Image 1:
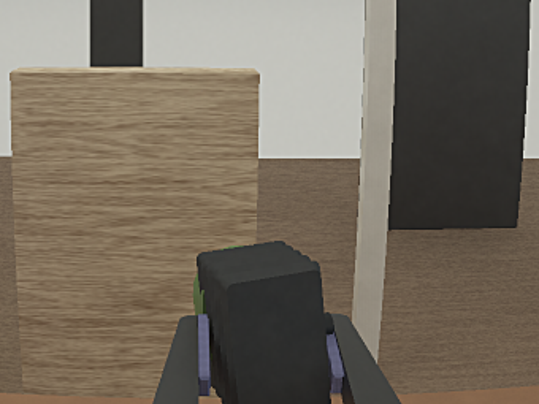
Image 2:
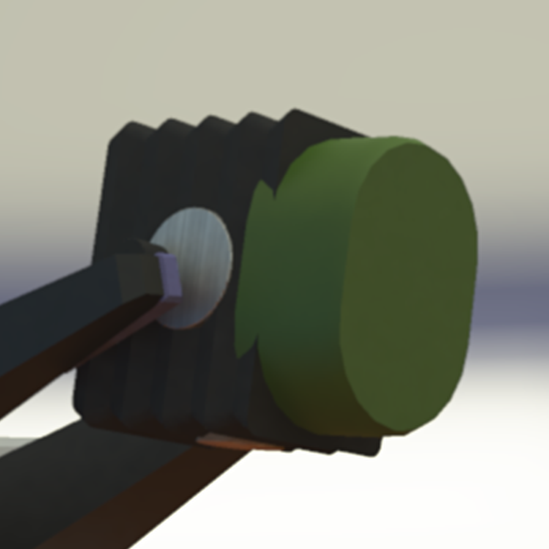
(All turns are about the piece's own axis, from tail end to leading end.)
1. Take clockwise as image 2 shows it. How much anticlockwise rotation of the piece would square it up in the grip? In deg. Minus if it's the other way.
7
